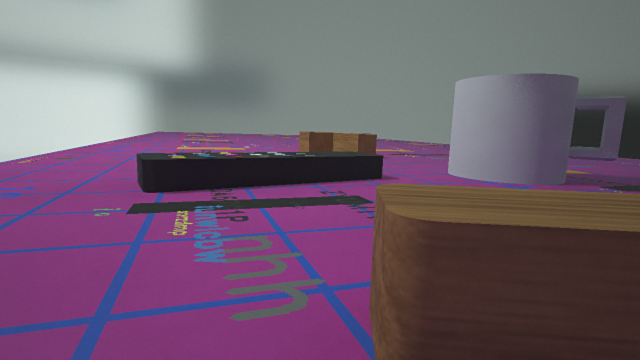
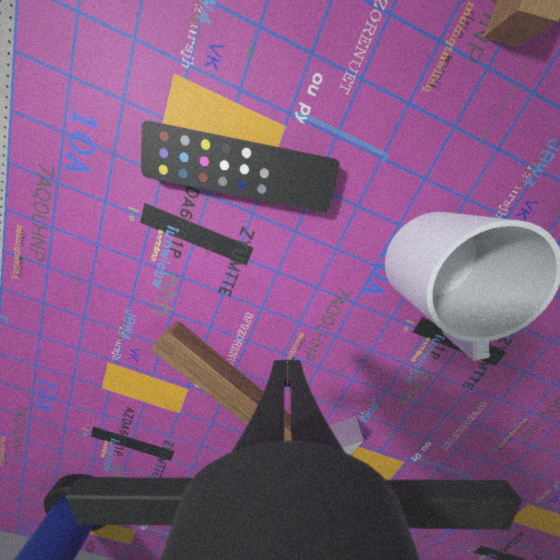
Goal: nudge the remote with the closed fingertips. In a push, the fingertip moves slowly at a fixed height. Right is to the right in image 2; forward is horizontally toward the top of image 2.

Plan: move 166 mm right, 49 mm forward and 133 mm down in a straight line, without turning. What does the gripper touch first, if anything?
The mug
